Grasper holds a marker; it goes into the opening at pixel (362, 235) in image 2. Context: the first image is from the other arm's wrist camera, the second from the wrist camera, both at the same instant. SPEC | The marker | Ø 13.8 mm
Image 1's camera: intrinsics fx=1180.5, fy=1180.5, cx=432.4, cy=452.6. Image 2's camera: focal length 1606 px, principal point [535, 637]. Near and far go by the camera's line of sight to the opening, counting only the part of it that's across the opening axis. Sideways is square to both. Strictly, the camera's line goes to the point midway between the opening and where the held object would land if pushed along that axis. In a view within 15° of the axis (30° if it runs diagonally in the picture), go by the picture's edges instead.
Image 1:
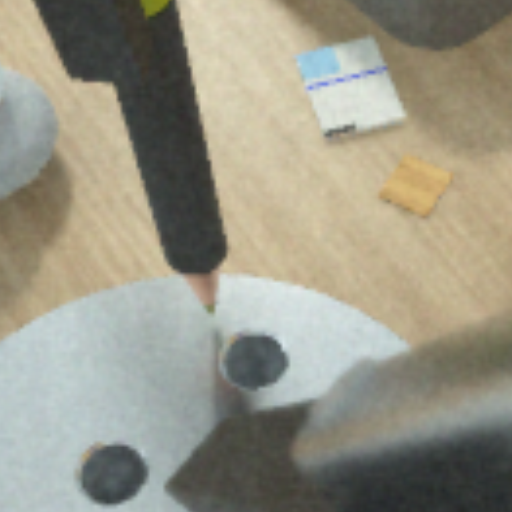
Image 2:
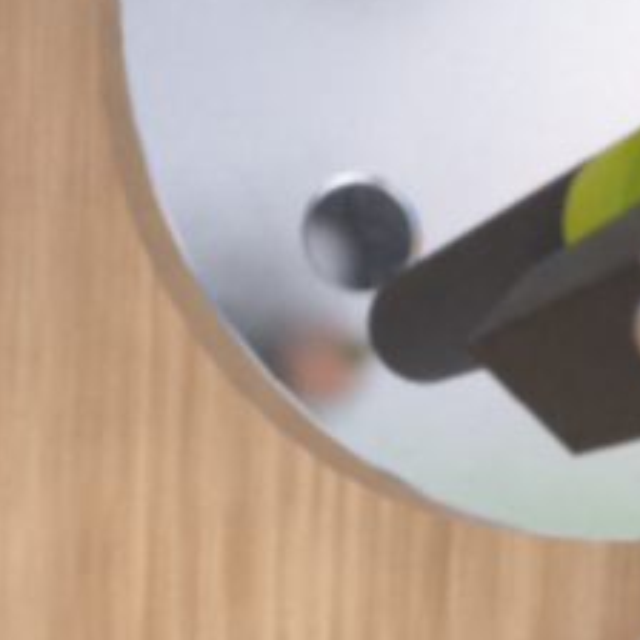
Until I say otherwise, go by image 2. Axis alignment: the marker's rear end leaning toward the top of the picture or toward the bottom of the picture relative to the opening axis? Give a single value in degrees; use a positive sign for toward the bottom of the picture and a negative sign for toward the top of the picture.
-1
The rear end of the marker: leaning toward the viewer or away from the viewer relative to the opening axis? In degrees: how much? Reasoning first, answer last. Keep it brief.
If it were straight, the marker would be seen about 15° from end-on
It's seen about 13° from end-on
Its rear end leans 15 - 13 = 2° toward the viewer, so its leading end points away from the viewer
Final answer: 2° toward
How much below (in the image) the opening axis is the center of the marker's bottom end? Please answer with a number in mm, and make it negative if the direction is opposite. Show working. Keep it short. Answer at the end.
Leading end at [378, 345], opening at [362, 235]
Gap along the axis ≈ 2.7 mm
Pushed straight in, it lands at [373, 347]
Its miss has a component of 105.2 px toward the bottom of the picture
Scale that way ≈ 7.59 px/mm
Offset = 105.2 / 7.59 = 13.9 mm
Final answer: +13.9
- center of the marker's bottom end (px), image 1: [211, 313]
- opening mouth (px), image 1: [254, 358]
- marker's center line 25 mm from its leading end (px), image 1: [196, 251]
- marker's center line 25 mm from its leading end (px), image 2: [422, 326]
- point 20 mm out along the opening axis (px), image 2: [400, 211]
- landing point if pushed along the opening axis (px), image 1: [213, 318]
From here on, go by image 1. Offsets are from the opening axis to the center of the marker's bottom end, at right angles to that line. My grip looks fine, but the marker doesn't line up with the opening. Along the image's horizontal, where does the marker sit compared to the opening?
To the left of it.
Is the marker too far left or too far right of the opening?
left
